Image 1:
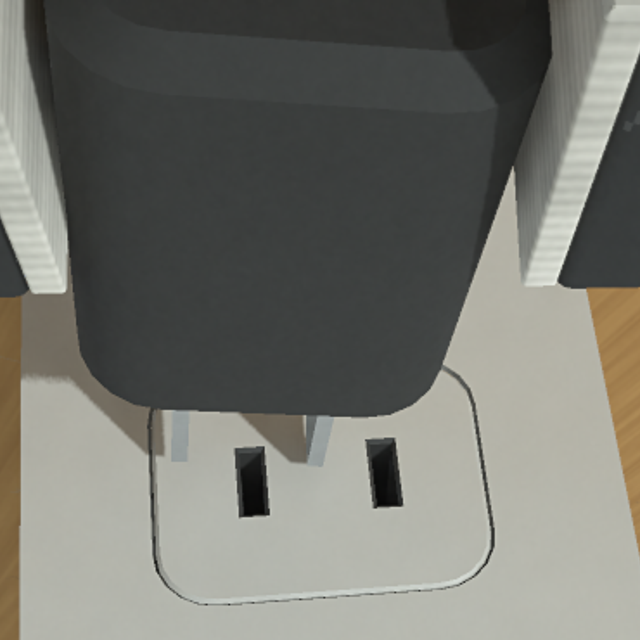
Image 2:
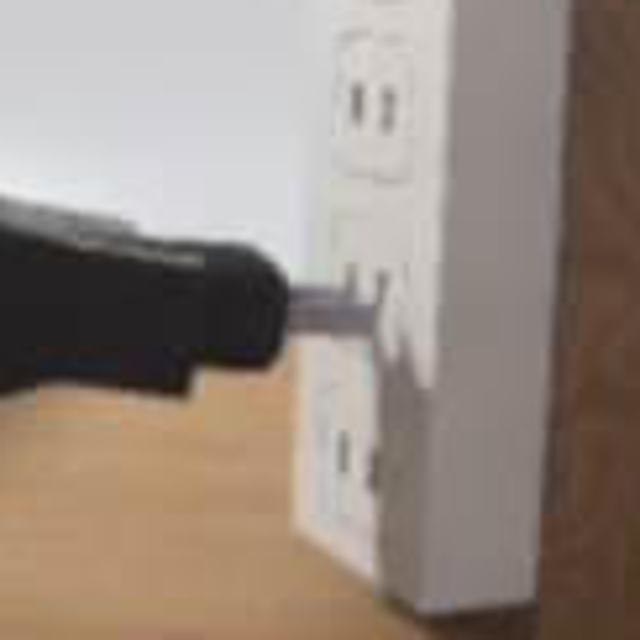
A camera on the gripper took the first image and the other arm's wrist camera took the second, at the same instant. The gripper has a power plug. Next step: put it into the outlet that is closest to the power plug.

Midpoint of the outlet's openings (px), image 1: (318, 476)
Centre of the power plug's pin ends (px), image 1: (247, 436)
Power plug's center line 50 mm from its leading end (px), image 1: (296, 28)
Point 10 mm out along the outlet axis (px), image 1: (318, 417)
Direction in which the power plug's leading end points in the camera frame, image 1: [-0.12, 0.34, 0.93]
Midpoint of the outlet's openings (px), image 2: (365, 287)
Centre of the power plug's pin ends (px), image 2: (367, 313)
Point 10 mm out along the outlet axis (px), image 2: (315, 289)
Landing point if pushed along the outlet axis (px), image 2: (379, 312)
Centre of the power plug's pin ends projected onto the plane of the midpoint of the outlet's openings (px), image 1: (248, 450)
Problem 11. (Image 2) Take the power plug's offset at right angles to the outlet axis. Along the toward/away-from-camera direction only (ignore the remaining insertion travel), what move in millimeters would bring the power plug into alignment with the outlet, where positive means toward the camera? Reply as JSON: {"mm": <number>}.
{"mm": -6}
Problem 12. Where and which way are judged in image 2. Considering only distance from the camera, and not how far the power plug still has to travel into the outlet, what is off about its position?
It is too close to the camera
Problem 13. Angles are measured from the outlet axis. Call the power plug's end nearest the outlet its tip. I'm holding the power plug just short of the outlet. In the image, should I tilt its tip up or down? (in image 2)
Up
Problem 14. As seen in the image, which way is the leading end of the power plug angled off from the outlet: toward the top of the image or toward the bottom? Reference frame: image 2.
bottom
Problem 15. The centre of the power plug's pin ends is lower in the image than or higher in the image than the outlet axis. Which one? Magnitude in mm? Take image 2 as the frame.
Lower, 5 mm
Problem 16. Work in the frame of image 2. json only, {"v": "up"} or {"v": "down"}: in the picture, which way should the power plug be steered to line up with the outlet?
{"v": "up"}
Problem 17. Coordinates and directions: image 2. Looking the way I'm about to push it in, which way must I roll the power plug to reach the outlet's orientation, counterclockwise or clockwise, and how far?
Counterclockwise, 3°.
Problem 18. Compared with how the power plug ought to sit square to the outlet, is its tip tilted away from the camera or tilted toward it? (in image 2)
Toward it
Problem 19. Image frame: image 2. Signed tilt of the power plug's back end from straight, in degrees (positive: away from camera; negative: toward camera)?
+5°
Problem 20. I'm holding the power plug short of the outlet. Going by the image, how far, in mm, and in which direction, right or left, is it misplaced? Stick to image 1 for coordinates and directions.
7 mm, left
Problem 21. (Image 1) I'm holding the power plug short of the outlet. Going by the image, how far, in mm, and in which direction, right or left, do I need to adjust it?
7 mm, right
